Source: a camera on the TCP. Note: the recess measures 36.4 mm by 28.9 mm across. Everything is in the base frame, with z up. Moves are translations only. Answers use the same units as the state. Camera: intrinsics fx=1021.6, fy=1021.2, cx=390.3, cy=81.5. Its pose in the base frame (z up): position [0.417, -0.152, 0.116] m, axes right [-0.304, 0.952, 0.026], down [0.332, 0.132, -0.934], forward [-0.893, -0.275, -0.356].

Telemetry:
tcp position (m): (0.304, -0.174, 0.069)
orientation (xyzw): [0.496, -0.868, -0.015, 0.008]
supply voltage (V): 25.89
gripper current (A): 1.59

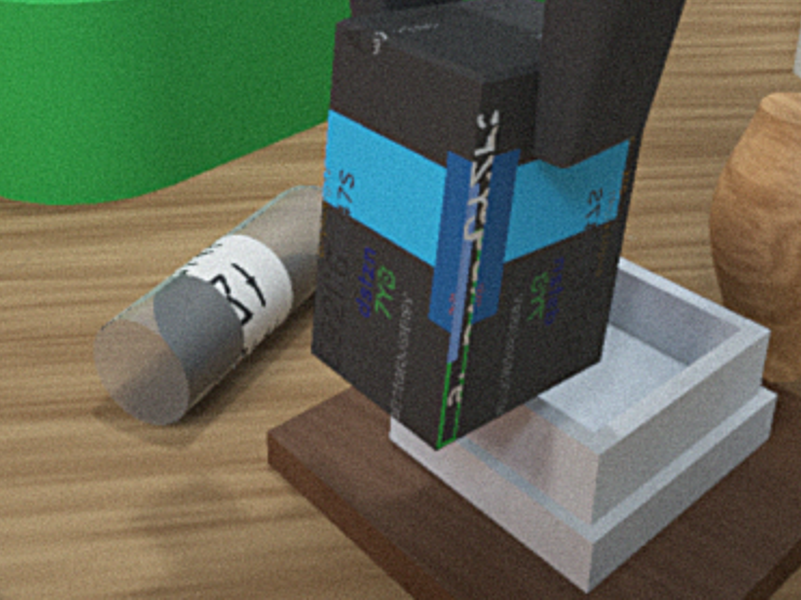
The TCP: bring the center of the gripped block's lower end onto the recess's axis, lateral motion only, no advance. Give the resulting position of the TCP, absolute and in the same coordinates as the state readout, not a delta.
(0.279, -0.159, 0.069)
